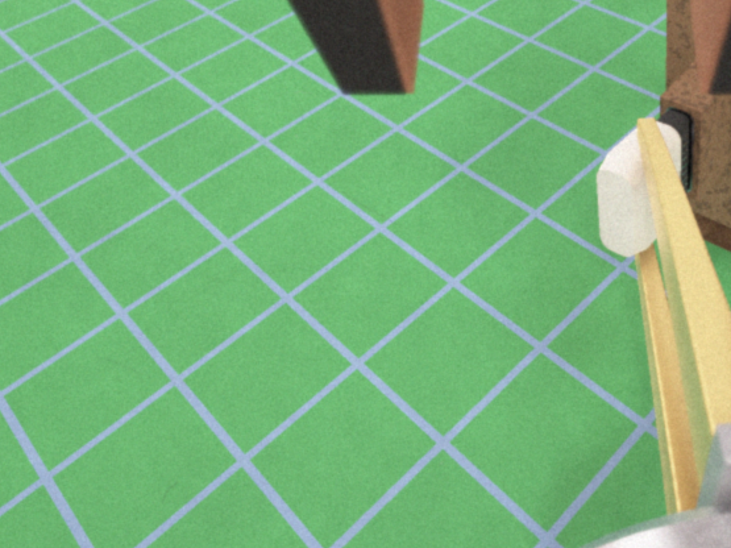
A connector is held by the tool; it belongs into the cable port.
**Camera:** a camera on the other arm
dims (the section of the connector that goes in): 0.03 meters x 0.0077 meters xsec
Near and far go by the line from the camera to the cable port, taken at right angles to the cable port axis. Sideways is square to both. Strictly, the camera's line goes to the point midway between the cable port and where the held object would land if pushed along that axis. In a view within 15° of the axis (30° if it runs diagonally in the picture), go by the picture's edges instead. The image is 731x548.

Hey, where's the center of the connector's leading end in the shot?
(677, 154)
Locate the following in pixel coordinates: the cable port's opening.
(679, 150)
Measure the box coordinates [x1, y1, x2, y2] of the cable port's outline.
[667, 109, 692, 190]
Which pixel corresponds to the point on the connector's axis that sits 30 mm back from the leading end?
(620, 209)
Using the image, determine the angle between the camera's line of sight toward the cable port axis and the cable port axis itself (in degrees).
49.7 deg
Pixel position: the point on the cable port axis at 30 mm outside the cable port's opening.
(623, 213)
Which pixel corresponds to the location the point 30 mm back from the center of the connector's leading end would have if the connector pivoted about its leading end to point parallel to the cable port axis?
(620, 217)
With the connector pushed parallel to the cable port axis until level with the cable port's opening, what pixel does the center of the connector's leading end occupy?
(679, 151)
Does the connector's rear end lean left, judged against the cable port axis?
yes
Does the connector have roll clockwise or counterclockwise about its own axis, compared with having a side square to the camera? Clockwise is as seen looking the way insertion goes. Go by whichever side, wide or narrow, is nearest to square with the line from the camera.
counterclockwise
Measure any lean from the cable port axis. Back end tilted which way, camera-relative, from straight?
Toward the camera.
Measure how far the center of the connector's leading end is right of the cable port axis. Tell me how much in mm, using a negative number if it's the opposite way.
0
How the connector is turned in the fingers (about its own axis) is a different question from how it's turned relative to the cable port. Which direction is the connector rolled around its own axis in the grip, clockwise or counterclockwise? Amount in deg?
counterclockwise, 7.8 deg
